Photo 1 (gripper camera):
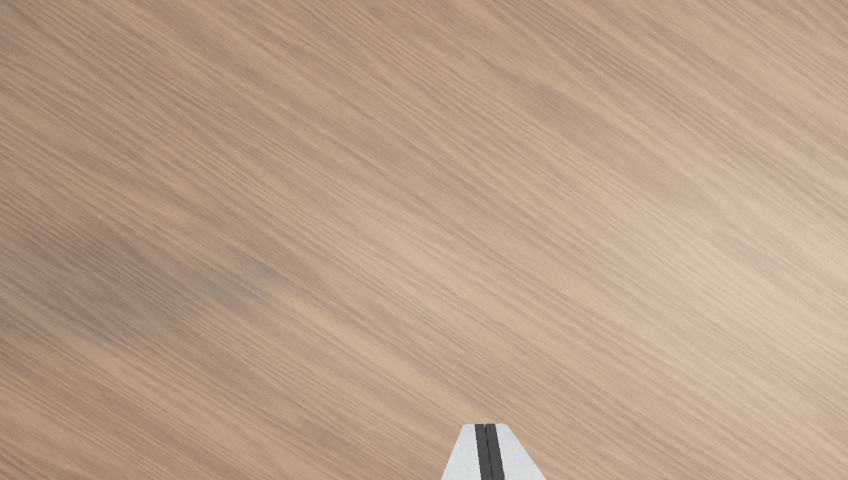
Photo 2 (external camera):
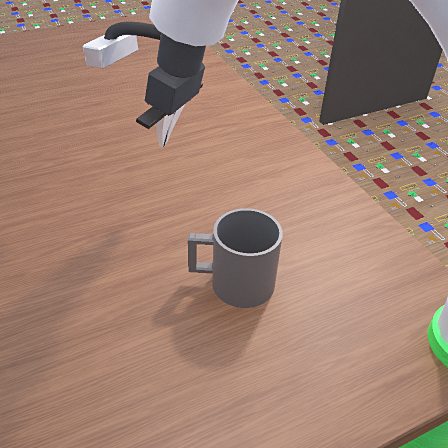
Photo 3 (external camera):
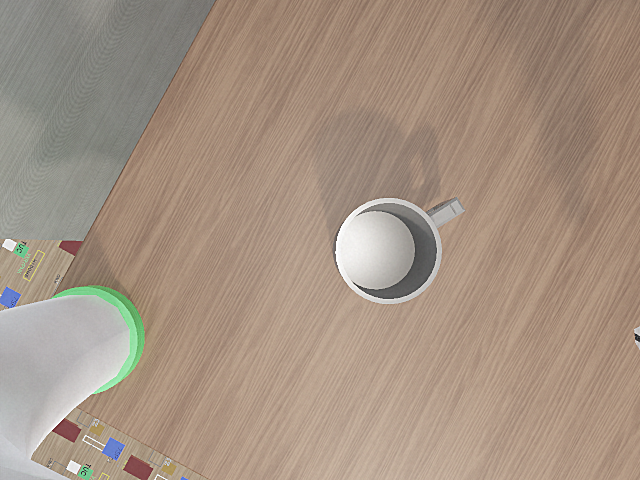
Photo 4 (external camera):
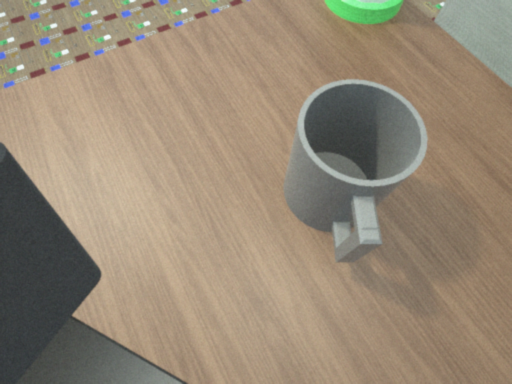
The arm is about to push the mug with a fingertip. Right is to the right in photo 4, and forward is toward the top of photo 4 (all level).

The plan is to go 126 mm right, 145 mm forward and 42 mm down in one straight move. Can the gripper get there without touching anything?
No
